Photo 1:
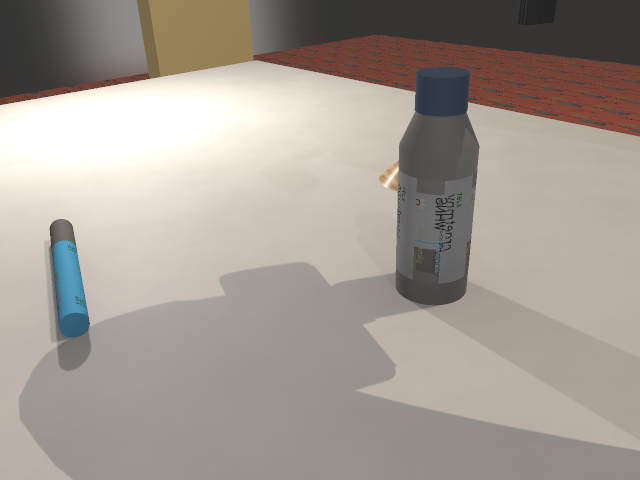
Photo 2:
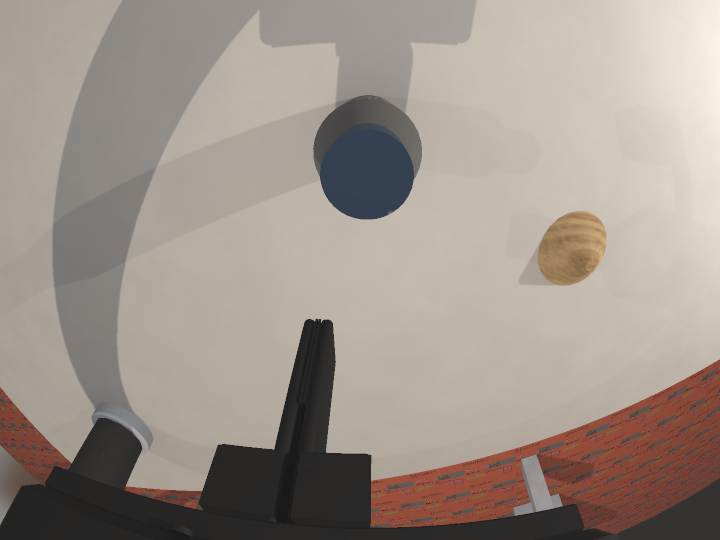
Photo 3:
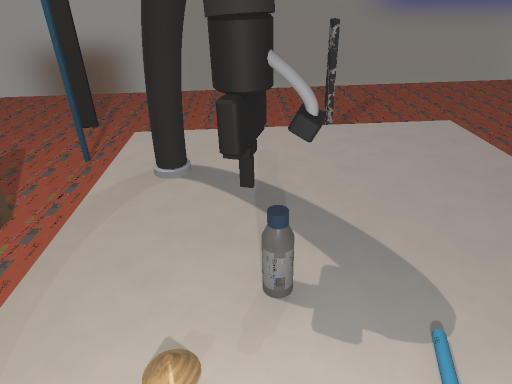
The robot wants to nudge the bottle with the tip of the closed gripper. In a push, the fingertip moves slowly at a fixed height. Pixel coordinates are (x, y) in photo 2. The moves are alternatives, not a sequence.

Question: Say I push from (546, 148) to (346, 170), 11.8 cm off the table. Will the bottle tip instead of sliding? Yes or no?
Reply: Yes

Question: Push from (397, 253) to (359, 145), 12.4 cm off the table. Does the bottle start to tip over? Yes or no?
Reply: Yes
